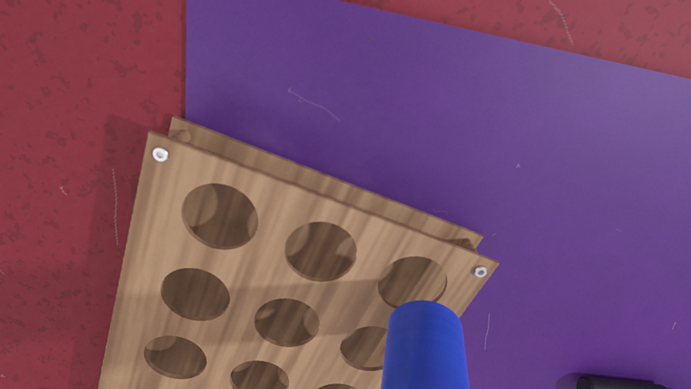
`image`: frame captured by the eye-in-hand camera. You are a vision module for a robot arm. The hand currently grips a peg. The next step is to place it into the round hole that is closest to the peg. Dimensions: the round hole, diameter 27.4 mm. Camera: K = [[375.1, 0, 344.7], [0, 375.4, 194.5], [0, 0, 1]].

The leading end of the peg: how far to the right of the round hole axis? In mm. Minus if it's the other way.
+0.8
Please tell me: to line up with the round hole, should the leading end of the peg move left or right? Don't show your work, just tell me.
Left
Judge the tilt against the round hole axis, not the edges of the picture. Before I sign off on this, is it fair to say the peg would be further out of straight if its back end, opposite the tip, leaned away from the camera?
No
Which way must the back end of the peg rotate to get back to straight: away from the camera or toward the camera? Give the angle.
Away from the camera, 3.0°
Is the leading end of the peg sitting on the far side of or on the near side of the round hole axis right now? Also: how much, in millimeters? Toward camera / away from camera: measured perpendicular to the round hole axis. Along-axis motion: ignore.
Far side, 9.7 mm
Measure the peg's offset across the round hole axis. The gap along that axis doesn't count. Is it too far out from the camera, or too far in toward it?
Too far out from the camera, 9.7 mm.
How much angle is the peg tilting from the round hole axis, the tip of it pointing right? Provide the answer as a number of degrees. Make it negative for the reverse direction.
+10.3
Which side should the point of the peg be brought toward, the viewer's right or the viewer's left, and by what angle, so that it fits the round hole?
The viewer's left, 10.3°
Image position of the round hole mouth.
(412, 284)
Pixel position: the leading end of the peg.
(424, 324)
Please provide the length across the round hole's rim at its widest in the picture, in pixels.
70 px
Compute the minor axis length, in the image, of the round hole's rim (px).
54 px
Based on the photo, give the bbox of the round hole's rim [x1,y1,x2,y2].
[377, 256, 447, 311]
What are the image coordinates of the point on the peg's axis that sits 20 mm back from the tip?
(424, 369)
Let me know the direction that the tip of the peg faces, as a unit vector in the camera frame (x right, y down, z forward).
[0.19, -0.43, 0.88]
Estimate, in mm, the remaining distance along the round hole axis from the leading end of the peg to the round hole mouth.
11.8 mm
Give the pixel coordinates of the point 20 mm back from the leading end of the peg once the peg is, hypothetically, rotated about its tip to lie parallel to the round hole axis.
(436, 370)
